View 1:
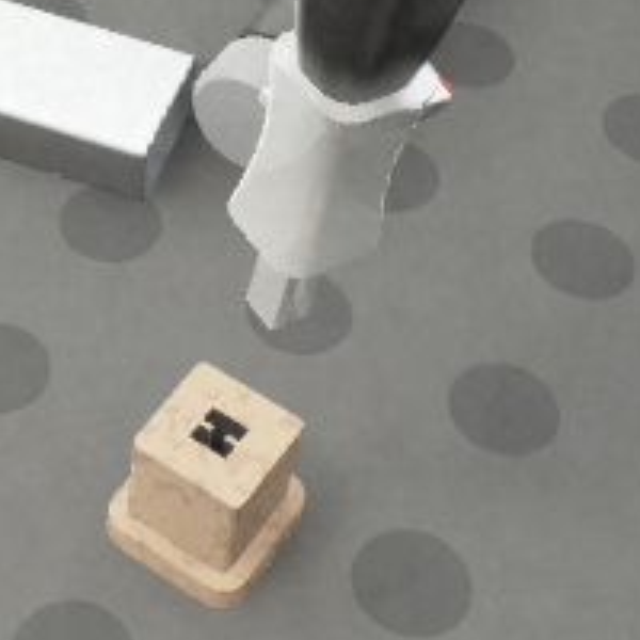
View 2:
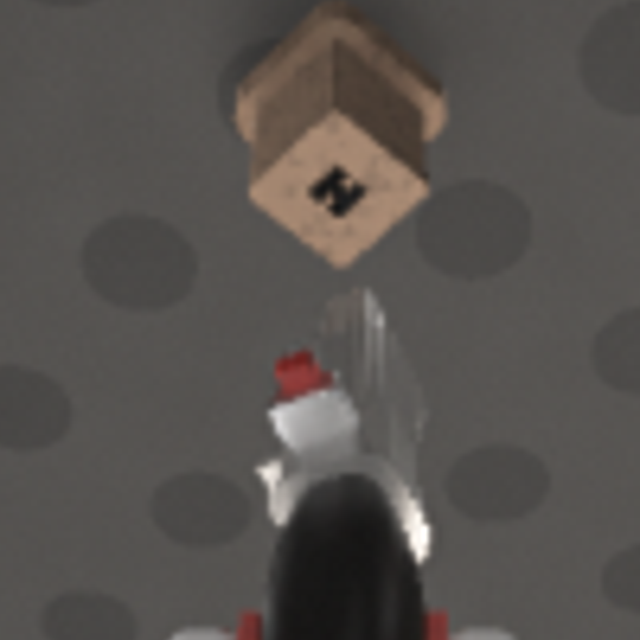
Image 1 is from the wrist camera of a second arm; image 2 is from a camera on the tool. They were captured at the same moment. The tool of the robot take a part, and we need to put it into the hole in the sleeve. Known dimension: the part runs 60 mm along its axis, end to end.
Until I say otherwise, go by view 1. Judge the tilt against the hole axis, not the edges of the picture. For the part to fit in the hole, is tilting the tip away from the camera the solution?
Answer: Yes

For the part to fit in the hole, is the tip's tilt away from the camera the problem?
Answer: No

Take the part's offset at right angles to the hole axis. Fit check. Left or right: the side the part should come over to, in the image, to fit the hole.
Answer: Left

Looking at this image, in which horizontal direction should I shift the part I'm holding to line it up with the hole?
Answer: To the left.

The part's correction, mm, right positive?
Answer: -3 mm

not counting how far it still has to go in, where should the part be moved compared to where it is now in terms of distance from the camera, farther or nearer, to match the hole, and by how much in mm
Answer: farther, 1 mm

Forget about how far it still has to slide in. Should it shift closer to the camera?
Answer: No

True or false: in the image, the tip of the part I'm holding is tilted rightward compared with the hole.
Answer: False

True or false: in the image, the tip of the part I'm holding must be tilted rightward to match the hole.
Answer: True

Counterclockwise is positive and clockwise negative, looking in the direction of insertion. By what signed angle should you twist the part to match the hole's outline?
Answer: +23°

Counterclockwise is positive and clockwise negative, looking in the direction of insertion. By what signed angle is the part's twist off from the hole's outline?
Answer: -23°
